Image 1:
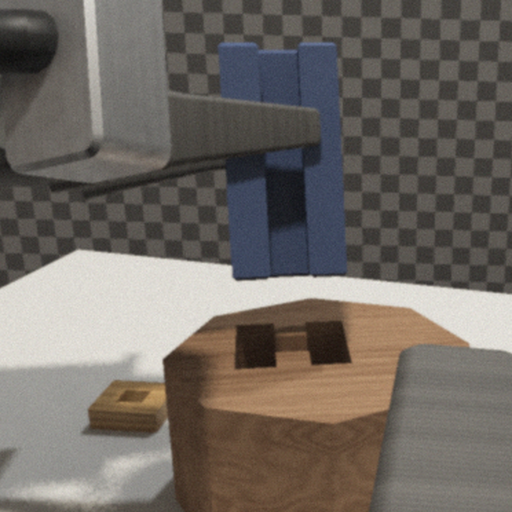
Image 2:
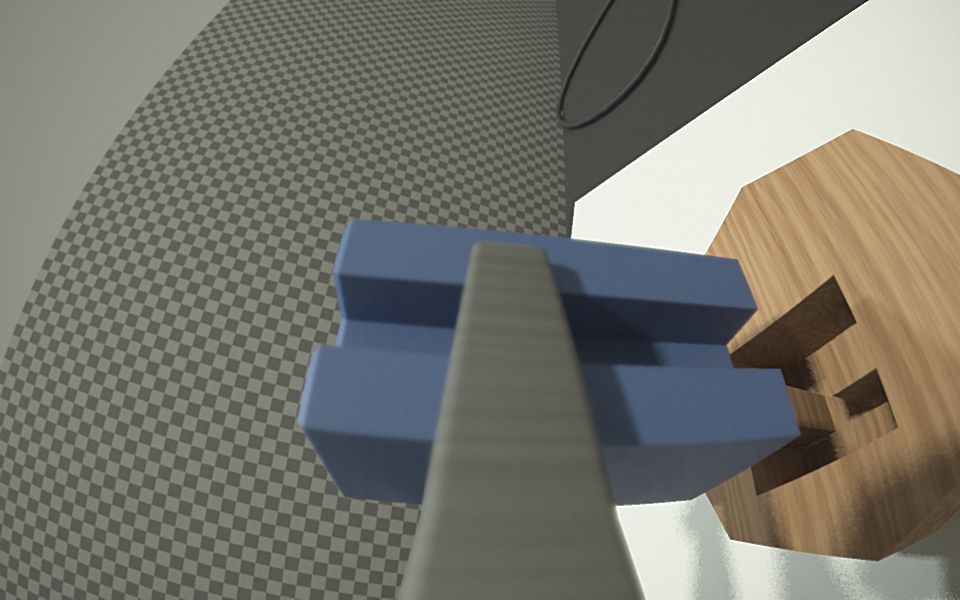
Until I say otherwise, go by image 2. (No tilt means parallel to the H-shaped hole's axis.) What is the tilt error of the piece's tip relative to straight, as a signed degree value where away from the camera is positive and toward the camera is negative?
-13°
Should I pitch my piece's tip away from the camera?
Yes.
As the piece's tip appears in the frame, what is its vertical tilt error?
Tip tilted up
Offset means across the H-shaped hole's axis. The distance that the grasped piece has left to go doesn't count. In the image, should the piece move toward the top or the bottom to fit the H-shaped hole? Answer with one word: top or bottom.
top
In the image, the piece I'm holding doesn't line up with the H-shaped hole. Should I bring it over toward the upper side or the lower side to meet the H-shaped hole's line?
upper
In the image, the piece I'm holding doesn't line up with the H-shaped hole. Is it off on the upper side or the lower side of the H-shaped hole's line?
lower
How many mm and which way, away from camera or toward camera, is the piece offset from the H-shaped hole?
5.0 mm away from the camera.
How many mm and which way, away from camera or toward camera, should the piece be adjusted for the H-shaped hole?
5.0 mm toward the camera.
